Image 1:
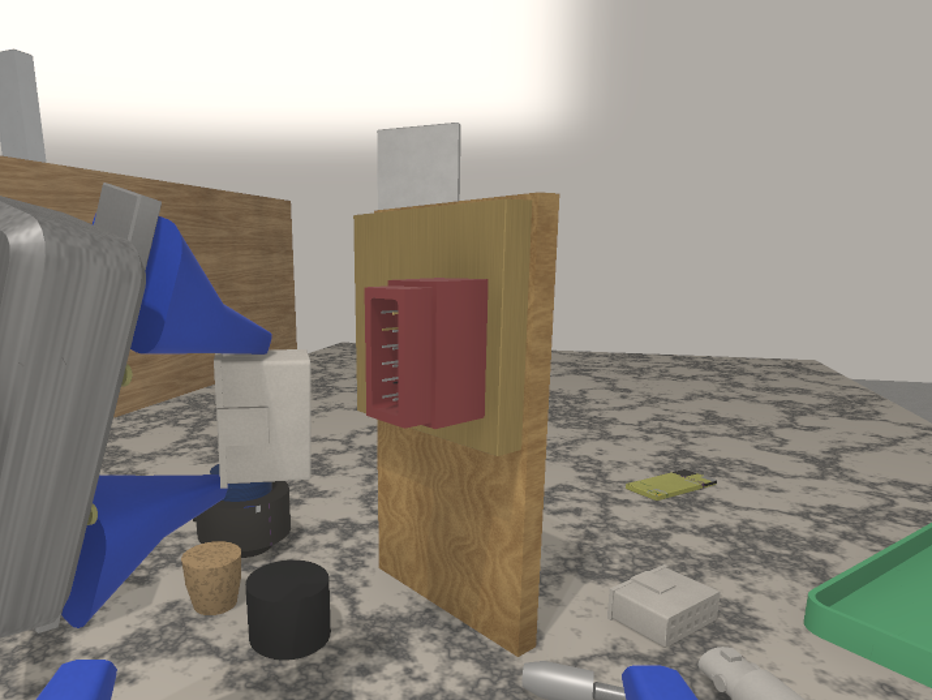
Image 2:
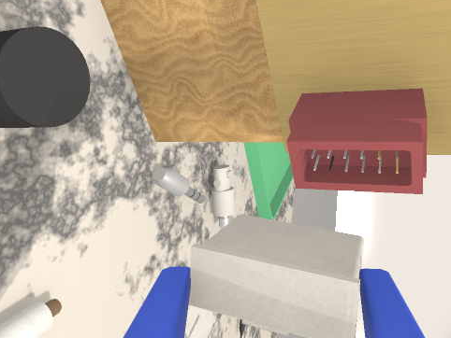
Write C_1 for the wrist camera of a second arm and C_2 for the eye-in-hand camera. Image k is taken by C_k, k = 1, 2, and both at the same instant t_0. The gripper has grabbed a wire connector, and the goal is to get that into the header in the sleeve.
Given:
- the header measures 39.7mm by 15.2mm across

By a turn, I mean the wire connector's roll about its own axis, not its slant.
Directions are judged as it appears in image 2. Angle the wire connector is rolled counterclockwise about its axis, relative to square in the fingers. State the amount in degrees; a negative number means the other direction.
-4
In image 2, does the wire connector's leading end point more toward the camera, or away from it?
away
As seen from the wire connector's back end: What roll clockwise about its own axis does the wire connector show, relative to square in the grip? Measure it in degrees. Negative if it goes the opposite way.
4
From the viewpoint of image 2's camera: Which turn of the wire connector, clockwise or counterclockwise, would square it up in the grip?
counterclockwise
